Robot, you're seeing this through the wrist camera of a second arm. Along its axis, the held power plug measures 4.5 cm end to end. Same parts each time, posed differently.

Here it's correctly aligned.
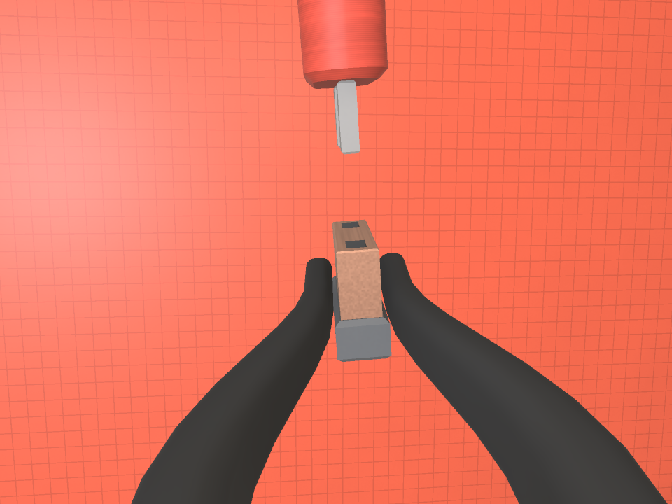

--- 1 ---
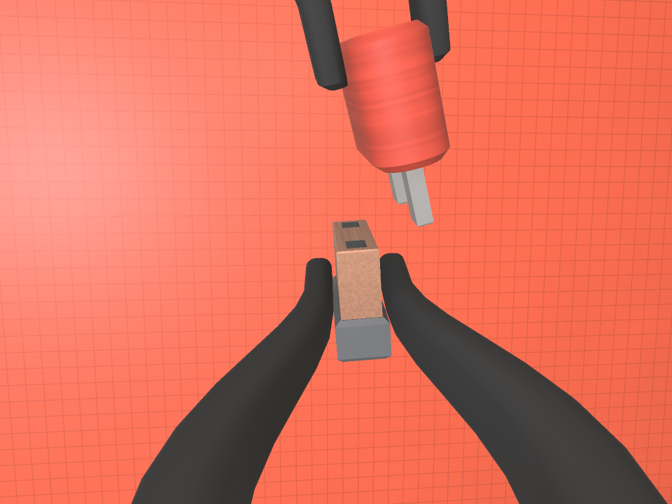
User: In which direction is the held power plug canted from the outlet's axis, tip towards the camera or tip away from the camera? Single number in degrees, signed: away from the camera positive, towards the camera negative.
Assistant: 6
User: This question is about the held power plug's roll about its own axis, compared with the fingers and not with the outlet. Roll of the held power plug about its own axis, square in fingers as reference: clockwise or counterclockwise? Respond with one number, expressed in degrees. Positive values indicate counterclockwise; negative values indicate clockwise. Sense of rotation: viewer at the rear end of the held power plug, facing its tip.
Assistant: 0
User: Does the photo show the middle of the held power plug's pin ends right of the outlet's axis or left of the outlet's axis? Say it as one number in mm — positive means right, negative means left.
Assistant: 16
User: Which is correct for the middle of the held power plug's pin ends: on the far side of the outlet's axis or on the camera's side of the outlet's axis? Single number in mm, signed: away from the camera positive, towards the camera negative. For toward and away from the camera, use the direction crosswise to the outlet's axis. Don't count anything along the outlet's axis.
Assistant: 7
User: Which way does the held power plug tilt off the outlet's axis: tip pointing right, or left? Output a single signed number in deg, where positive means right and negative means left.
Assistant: 10
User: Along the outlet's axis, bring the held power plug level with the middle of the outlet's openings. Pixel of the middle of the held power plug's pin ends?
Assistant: [412, 224]
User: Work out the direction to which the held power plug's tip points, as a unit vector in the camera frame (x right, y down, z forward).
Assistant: [0.25, 0.91, 0.34]
